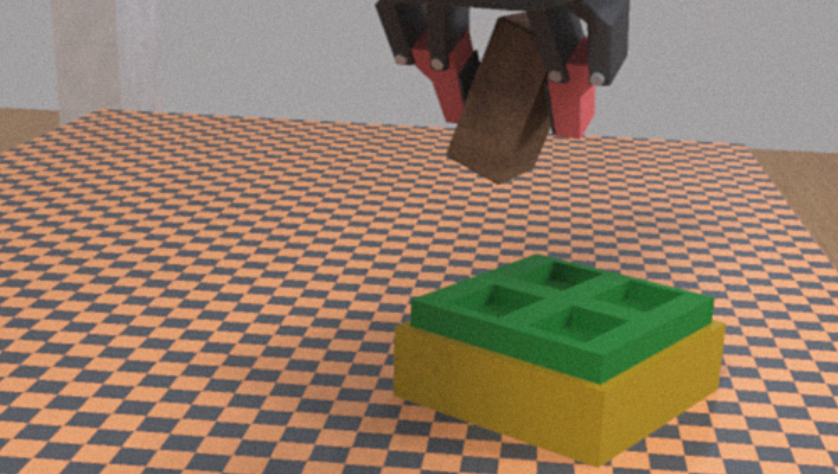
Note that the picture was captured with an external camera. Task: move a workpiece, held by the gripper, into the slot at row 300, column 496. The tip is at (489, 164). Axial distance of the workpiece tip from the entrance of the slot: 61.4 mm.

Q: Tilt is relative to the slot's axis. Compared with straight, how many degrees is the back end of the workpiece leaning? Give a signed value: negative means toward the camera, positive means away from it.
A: -9°
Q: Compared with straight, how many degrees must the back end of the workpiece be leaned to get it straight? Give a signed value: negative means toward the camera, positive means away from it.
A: +9°
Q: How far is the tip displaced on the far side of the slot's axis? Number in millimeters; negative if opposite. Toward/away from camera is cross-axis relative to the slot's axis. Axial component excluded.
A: -19.3
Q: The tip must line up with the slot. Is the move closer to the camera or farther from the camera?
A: farther
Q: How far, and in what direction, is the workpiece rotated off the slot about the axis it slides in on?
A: 11 degrees counterclockwise
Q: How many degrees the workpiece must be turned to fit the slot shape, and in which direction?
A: 11° clockwise
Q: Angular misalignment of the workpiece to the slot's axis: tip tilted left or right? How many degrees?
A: left, 18 degrees
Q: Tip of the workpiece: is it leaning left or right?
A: Left.
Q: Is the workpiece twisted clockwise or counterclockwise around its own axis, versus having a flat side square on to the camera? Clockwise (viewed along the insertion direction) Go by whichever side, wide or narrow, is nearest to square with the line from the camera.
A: clockwise
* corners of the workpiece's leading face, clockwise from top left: (448, 157), (481, 144), (529, 170), (498, 185)
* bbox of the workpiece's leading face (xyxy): [448, 144, 529, 185]
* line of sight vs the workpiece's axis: 70 degrees
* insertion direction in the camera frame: [-0.04, 0.94, 0.34]
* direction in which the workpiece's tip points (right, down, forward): [-0.34, 0.82, 0.47]
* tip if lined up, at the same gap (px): (504, 154)
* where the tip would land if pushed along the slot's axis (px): (482, 315)
